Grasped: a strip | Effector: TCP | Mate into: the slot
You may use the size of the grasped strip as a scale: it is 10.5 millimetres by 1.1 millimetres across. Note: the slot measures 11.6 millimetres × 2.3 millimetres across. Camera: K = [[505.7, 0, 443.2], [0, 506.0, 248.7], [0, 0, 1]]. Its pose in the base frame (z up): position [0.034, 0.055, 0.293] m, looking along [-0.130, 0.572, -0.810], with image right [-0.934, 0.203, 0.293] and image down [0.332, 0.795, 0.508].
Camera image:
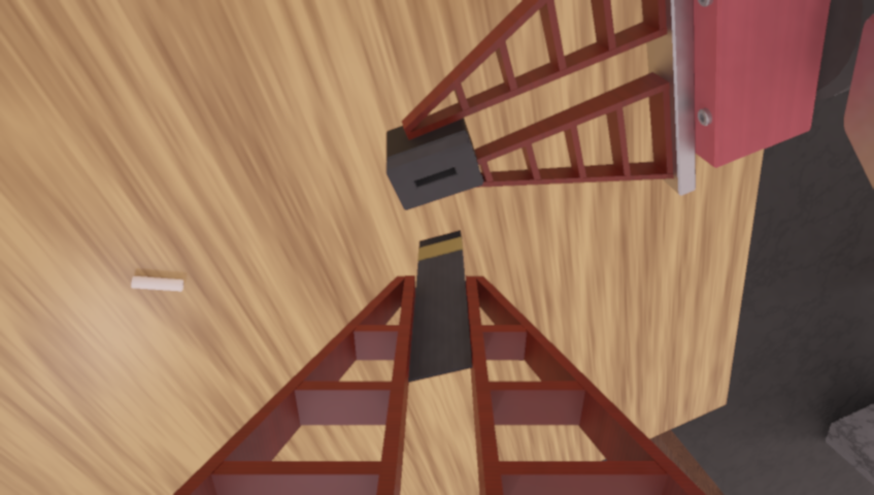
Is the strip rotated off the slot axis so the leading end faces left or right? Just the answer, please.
right

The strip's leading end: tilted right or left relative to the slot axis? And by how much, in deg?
right, 3 degrees

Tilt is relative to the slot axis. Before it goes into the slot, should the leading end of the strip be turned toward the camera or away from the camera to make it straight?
toward

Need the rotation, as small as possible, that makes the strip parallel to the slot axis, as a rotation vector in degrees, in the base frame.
[-13, -2, 3]

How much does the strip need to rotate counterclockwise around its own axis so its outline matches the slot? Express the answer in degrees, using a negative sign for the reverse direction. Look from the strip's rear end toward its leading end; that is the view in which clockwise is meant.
3

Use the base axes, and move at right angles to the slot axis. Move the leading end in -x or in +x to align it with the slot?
-x

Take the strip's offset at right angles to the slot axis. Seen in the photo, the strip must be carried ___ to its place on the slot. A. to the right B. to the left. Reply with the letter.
A

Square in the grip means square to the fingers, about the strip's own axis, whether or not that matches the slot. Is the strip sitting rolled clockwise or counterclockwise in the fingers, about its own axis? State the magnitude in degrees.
counterclockwise, 17 degrees

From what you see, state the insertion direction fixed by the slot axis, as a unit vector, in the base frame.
[-0.23, -0.09, -0.97]

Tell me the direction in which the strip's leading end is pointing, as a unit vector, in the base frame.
[-0.26, 0.14, -0.95]

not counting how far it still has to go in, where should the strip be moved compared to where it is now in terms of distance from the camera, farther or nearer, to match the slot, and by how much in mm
nearer, 3.8 mm

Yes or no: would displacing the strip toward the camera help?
Yes

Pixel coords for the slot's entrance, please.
(435, 177)

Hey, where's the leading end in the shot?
(440, 237)

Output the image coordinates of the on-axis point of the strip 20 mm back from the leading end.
(440, 279)

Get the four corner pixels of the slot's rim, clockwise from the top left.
(413, 181), (454, 167), (457, 174), (416, 188)

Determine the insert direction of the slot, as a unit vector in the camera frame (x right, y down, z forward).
[-0.09, -0.64, 0.76]

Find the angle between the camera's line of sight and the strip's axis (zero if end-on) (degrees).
26 degrees

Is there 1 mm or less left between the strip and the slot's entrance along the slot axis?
no

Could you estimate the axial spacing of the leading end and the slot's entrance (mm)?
20.8 mm

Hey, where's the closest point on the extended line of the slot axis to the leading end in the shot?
(442, 224)

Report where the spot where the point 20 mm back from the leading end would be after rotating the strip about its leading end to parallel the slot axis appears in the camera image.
(448, 295)

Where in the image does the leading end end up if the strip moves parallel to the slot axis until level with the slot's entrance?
(434, 189)
